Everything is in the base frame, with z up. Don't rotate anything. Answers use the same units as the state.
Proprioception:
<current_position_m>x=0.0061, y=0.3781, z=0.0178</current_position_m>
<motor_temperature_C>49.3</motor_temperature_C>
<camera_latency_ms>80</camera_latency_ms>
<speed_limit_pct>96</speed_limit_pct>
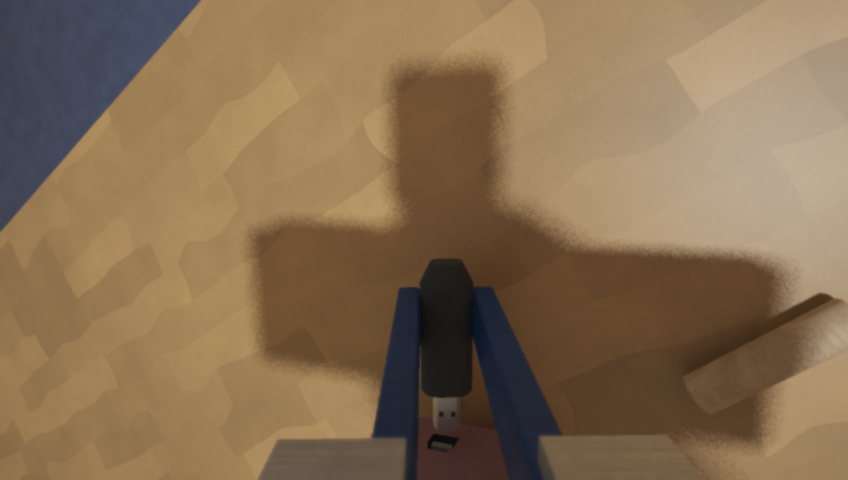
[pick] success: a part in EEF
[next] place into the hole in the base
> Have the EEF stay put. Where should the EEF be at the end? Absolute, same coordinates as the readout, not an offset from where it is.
x=0.0061, y=0.3781, z=0.0178
